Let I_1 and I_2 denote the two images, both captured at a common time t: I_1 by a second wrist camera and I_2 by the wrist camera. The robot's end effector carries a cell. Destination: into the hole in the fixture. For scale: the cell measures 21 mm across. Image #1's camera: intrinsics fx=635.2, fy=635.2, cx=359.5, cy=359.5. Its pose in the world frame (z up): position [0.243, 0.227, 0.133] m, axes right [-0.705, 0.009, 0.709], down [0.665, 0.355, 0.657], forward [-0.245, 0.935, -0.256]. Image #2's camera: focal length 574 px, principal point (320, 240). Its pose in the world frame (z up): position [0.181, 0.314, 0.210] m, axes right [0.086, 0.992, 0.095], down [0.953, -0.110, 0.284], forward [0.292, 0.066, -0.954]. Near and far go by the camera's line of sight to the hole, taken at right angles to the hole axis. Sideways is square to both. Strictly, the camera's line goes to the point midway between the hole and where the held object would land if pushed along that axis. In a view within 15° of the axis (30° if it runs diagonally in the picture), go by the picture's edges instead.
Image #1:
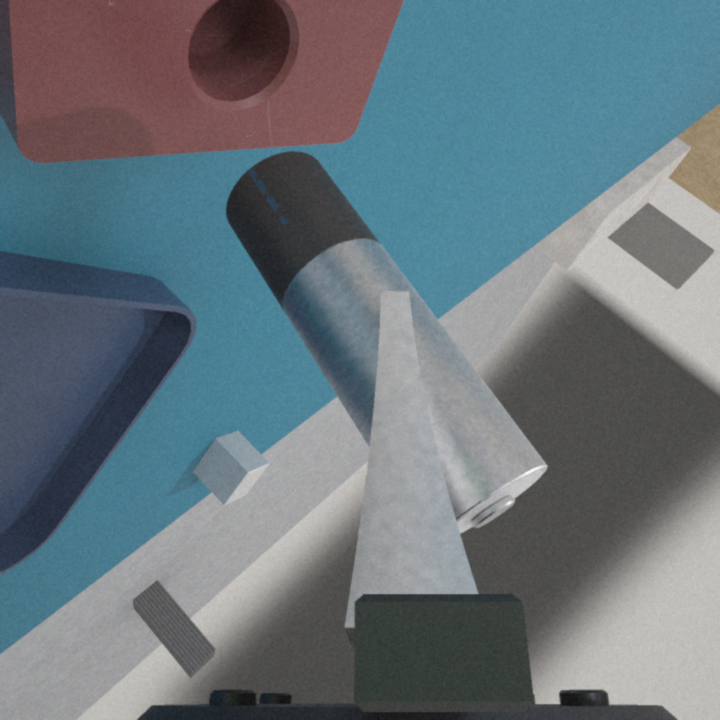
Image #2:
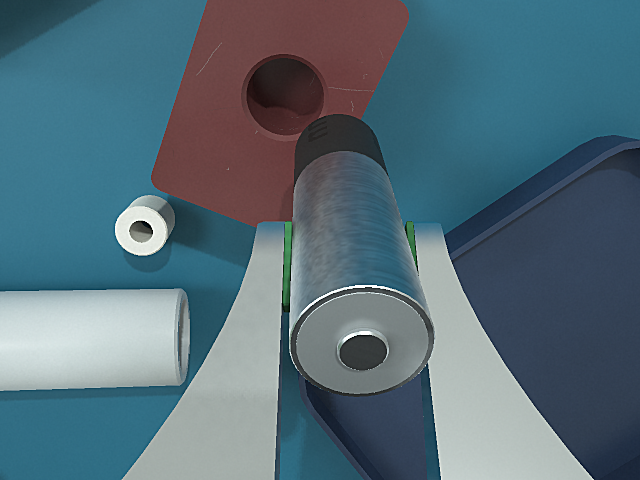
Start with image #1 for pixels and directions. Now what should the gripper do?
Swing the cell's tail end 3° right, pivoting on its tip. Shift the cell 12.4 mm right and 9.9 mm to the near side. Then slide it straight in.
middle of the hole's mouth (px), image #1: (244, 53)
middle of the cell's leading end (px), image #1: (275, 195)
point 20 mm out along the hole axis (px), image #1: (297, 114)
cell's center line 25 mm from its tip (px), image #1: (340, 289)
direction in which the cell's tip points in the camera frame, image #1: [-0.51, -0.77, 0.39]
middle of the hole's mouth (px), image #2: (285, 99)
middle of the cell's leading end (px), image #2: (337, 154)
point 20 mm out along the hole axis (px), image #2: (280, 121)
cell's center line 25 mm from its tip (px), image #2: (343, 201)
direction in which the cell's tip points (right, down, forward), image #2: [-0.03, -0.52, 0.85]
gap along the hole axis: 22.2 mm
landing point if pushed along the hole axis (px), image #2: (335, 126)
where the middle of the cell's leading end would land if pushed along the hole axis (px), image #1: (223, 127)

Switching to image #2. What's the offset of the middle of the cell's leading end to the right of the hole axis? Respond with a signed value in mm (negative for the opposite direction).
14.3
